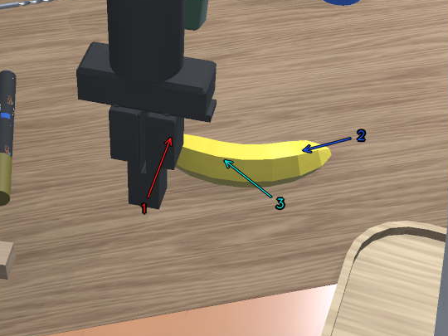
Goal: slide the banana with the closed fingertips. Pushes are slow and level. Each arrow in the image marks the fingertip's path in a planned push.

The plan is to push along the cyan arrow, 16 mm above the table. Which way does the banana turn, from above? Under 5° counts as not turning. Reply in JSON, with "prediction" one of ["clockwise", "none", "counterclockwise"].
{"prediction": "clockwise"}
